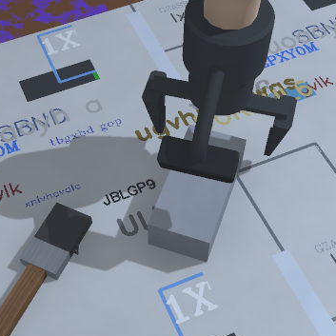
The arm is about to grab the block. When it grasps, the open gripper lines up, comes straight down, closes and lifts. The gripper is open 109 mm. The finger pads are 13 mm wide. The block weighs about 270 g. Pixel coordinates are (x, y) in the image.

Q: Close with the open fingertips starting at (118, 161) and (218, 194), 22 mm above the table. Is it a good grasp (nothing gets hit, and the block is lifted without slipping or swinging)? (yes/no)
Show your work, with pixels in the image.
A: Way in: a finger hits the block at (219, 190).
Answer: no
